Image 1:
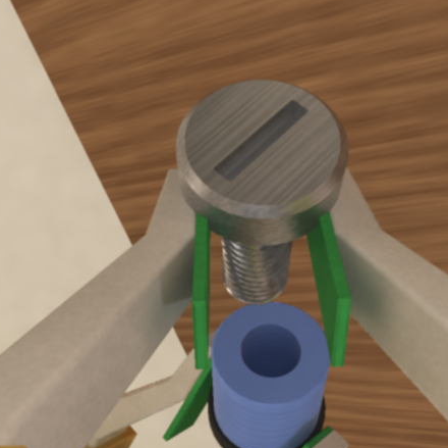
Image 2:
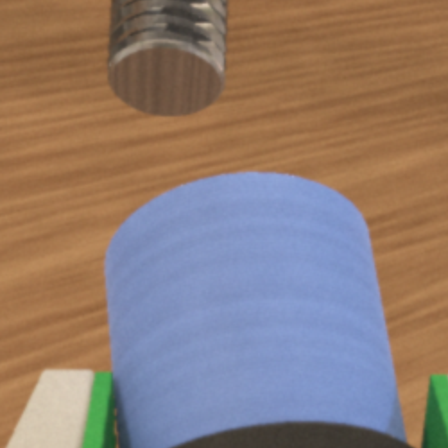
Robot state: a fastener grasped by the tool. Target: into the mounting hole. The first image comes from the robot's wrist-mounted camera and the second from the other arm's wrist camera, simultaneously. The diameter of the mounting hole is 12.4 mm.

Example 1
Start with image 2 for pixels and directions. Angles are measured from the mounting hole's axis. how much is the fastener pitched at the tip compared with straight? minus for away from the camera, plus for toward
-7°
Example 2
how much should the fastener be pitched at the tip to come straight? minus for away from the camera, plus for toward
+7°
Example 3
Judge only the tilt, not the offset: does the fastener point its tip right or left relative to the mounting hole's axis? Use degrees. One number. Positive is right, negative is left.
-8
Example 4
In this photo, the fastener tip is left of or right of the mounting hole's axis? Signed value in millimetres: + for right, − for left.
-5
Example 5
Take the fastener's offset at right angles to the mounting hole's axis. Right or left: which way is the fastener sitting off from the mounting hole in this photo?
left
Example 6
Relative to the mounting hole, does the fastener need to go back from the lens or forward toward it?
Back from the lens, 1 mm.
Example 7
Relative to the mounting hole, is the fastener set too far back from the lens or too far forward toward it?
Too far forward toward the lens, 1 mm.
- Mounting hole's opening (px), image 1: (270, 350)
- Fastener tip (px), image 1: (254, 277)
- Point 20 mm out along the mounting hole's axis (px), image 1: (275, 293)
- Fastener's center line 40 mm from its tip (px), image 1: (262, 144)
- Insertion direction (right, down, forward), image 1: [-0.01, 0.65, 0.76]
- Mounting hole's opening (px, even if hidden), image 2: (236, 257)
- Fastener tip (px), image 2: (165, 83)
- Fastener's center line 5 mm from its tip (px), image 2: (168, 40)
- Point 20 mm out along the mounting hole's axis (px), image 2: (215, 89)
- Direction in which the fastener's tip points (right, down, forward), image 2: [-0.03, 0.96, -0.29]
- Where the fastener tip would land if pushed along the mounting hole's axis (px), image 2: (184, 258)
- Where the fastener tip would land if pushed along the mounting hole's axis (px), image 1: (252, 336)
